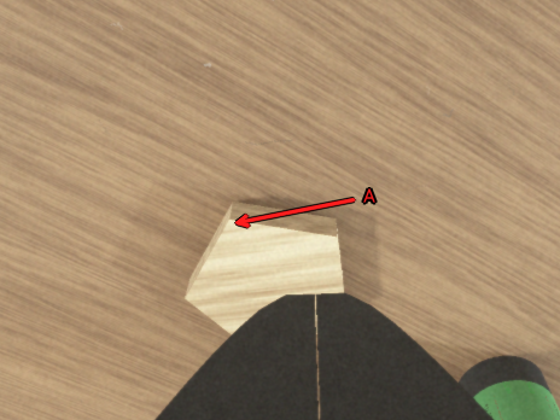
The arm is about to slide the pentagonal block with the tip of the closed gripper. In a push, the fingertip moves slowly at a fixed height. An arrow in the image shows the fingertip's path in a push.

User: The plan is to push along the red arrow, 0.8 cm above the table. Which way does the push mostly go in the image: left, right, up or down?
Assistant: left

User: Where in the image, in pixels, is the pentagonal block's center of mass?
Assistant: (272, 278)

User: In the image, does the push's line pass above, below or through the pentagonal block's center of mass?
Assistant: Above it

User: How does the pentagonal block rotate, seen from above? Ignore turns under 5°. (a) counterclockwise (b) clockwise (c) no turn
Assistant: a
